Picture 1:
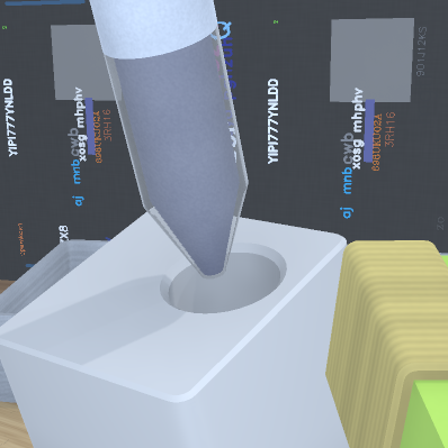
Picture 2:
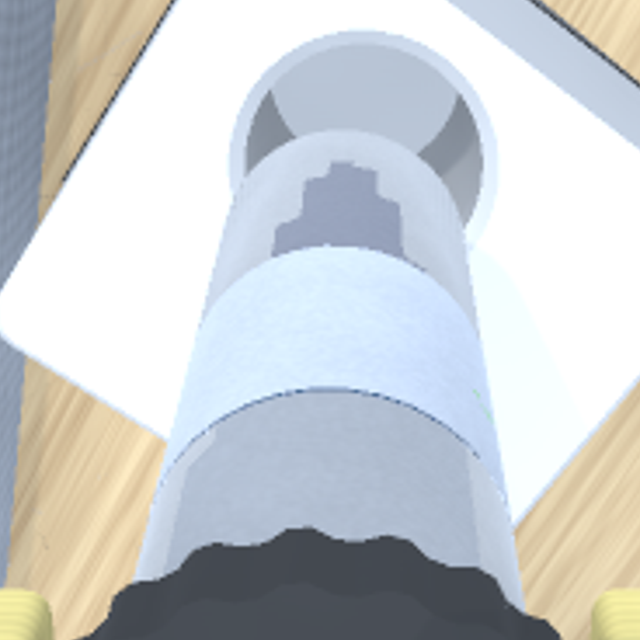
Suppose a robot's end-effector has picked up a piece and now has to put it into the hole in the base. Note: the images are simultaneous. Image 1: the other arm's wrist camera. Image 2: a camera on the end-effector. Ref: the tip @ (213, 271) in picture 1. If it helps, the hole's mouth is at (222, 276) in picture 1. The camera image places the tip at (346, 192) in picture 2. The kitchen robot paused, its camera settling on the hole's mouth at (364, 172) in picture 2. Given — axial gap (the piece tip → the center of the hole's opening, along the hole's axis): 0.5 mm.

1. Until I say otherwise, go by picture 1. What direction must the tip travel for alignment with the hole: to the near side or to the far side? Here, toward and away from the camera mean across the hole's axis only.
near side

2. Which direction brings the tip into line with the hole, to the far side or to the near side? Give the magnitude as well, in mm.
2.6 mm to the near side

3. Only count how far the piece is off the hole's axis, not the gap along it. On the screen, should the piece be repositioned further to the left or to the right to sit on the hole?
It should be repositioned further to the right.

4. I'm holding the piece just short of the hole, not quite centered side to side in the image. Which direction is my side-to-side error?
Leftward.
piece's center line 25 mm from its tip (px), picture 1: (194, 191)
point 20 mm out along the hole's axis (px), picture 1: (208, 212)
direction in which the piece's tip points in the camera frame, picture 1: [0.24, 0.83, 0.50]
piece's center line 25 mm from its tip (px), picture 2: (343, 253)
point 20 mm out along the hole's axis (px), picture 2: (363, 218)
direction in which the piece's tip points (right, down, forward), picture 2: [-0.02, -0.52, 0.85]
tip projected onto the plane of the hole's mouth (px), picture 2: (346, 191)
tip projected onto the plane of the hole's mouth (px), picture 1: (213, 273)

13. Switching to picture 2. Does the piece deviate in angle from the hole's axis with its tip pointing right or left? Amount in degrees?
0°
